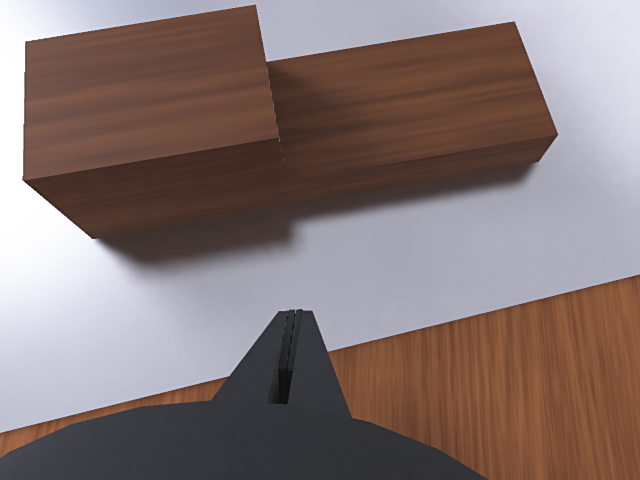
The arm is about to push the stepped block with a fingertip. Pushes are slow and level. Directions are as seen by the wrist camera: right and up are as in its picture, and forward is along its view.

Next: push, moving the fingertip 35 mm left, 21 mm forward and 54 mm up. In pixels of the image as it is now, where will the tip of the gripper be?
[185, 141]

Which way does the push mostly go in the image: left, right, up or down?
up

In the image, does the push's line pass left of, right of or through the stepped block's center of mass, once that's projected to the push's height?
Left of it

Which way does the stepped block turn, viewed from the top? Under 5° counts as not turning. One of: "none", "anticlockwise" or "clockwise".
clockwise

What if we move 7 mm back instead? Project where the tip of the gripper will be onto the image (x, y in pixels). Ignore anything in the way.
[295, 334]
